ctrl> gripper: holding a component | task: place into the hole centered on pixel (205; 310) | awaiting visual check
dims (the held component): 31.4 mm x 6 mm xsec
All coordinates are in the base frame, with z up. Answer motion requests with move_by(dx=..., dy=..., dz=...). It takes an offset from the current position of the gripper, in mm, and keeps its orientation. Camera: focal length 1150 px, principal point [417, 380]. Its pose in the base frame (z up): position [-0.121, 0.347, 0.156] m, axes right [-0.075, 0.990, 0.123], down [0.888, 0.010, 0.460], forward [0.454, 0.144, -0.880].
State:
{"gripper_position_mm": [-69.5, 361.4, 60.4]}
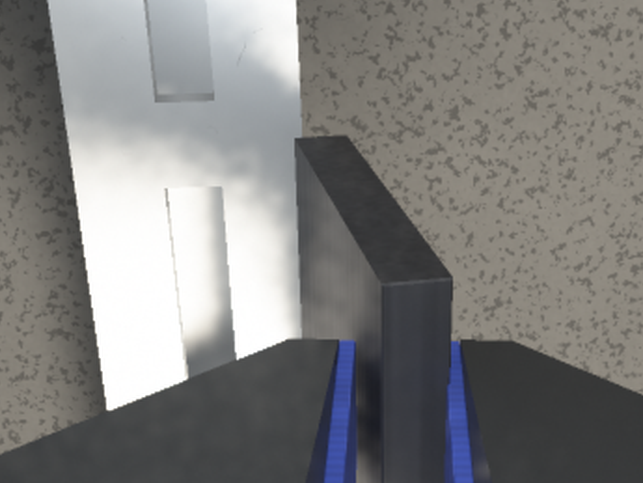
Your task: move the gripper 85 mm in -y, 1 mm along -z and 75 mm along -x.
move_by(dx=-75.0, dy=-85.0, dz=-1.0)
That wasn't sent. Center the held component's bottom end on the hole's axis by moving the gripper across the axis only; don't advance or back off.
move_by(dx=8.5, dy=-14.2, dz=0.0)
